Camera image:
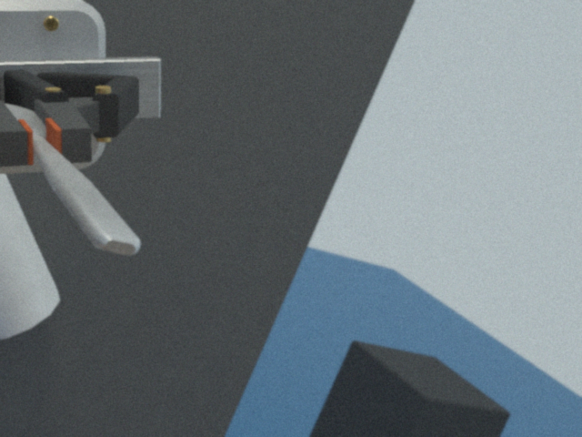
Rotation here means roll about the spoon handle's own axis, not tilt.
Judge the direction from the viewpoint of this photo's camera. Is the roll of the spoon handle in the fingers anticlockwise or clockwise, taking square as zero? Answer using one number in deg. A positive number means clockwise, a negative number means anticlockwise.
16

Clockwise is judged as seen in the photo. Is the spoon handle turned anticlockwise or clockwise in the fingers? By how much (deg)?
16 degrees clockwise

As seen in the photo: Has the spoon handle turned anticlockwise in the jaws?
No
